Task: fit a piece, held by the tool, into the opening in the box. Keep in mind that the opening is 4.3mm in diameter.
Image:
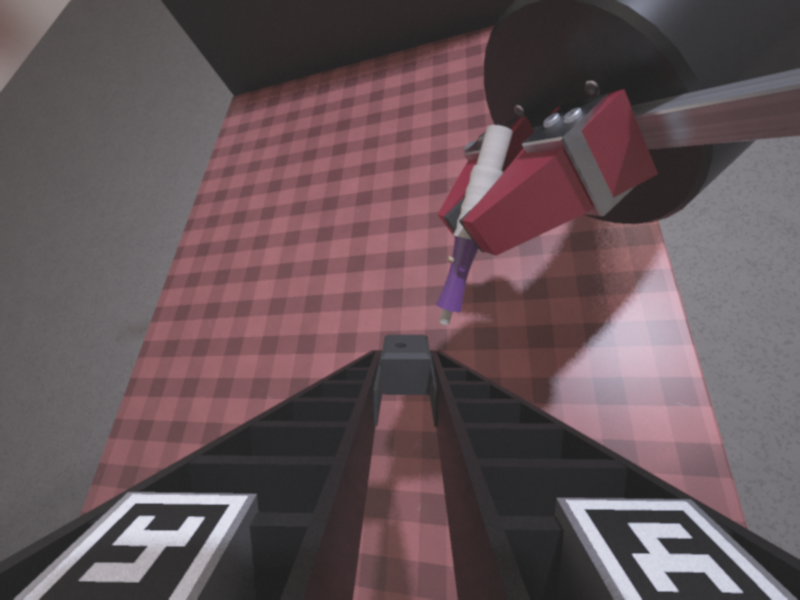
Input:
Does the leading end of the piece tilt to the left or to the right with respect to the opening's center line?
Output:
left

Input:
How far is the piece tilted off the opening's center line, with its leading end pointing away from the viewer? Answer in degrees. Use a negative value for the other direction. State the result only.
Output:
-7

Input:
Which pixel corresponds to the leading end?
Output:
(444, 323)

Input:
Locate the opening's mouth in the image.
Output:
(400, 345)

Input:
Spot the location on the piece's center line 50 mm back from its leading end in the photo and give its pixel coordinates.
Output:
(485, 180)

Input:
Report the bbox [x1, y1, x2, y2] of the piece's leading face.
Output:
[438, 321, 449, 325]

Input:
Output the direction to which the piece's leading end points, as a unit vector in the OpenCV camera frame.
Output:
[-0.24, 0.95, 0.20]

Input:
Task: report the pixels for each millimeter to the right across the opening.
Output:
2.7

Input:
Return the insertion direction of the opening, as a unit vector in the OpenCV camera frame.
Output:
[0.00, 0.95, 0.31]

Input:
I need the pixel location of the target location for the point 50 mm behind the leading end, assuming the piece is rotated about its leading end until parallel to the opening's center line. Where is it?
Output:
(449, 174)

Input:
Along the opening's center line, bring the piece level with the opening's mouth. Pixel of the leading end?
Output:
(443, 346)
